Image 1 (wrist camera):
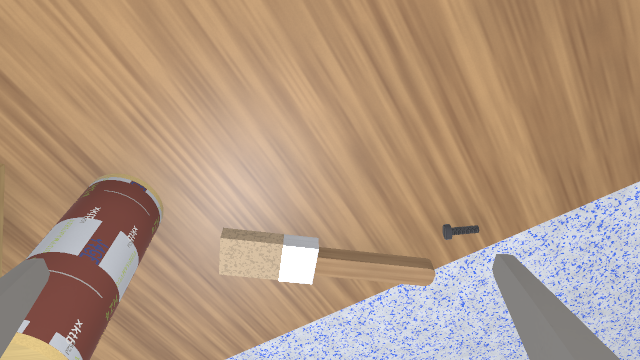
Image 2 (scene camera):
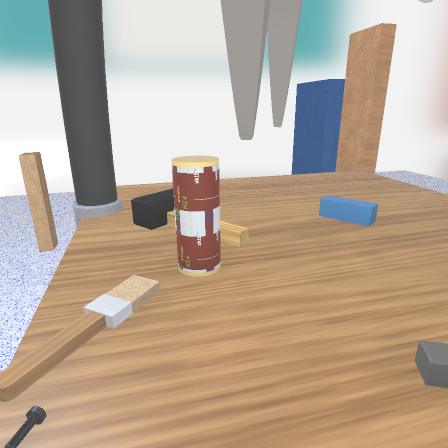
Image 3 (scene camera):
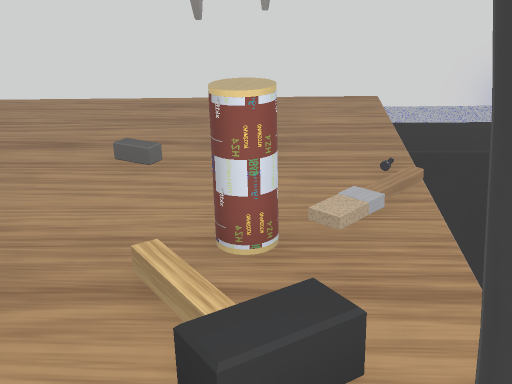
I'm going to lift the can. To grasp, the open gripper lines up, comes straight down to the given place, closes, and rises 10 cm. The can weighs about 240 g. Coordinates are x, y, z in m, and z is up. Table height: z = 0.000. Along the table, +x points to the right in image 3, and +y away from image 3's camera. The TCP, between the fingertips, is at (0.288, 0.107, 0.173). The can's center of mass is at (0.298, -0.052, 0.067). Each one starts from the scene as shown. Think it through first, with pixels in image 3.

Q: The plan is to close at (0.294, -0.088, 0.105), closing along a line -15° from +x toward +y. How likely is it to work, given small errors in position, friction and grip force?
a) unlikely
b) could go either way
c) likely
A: Open fingertips: (169, 129) and (307, 135)
Their height above the table: 0.105 m
Way in: clear.
Between the pads: nothing. They close 0.006 m to the side of it.
Answer: a

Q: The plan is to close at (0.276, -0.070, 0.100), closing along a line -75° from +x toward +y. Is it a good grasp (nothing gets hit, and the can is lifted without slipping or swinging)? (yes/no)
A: Open fingertips: (200, 117) and (228, 151)
Their height above the table: 0.100 m
Way in: clear.
The fingers overlap it by 0.034 m from their tips.
They meet a corner or a slope.
That's too steep for friction to hold.
Answer: no
